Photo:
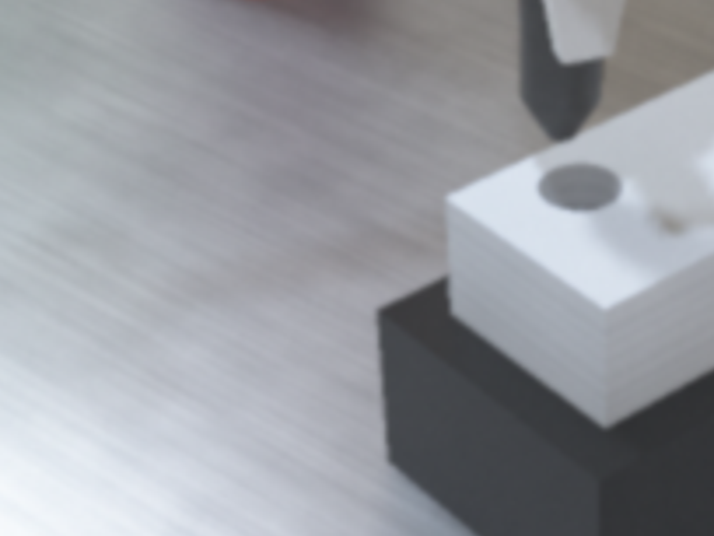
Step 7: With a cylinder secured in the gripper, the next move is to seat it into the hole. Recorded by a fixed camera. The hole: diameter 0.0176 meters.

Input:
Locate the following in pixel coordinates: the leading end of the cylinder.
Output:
(561, 133)

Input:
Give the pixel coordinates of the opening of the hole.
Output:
(580, 187)

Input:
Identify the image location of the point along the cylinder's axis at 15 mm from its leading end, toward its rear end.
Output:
(561, 72)

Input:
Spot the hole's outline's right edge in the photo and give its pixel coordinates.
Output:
(623, 186)

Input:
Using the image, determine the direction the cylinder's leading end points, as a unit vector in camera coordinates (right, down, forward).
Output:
[0.00, 0.74, 0.67]

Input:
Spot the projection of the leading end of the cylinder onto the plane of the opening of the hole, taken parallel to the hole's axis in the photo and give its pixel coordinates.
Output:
(561, 183)

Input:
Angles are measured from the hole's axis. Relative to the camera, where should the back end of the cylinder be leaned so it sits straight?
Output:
Away from the camera

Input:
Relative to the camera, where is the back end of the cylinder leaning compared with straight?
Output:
Toward the camera

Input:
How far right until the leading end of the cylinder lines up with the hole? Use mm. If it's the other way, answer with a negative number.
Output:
3.7

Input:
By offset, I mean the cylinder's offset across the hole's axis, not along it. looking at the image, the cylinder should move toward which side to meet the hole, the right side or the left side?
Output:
the right side

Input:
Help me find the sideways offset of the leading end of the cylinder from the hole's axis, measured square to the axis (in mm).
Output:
3.9 mm
